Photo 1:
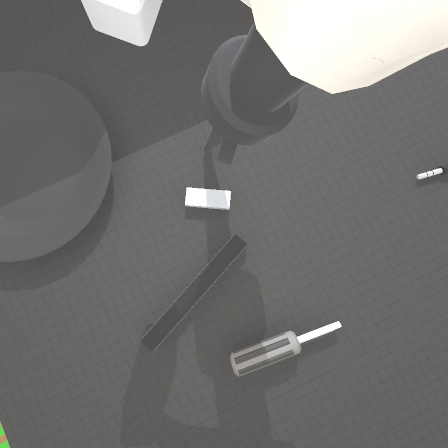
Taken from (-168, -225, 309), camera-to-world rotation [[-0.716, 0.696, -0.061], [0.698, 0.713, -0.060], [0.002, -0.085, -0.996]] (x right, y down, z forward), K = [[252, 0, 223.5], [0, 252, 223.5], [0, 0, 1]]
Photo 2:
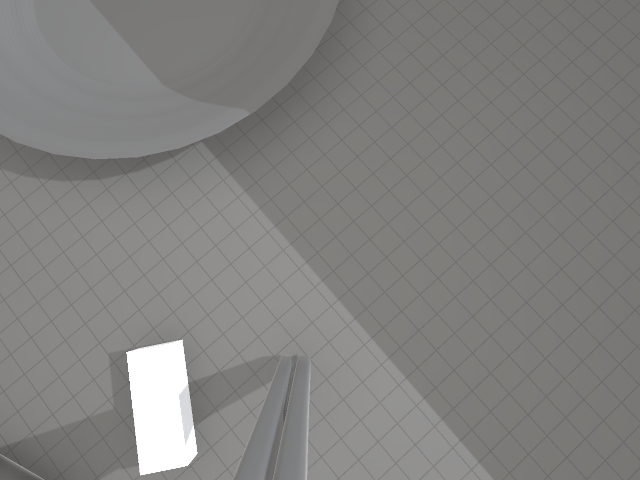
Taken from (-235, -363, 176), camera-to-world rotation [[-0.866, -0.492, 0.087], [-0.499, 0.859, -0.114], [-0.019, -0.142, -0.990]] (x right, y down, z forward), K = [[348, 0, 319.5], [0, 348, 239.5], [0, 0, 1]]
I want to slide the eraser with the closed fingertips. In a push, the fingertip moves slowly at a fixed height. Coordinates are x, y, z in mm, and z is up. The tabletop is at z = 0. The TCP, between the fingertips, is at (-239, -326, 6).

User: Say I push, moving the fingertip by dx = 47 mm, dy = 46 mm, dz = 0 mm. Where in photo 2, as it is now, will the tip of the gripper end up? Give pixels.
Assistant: (159, 396)

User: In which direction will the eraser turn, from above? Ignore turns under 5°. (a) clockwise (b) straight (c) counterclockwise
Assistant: c

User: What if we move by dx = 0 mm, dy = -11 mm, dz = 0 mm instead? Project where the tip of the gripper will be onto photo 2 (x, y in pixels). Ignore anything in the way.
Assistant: (307, 340)

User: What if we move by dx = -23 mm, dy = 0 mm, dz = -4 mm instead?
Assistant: (338, 384)

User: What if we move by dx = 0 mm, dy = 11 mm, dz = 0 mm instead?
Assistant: (284, 381)
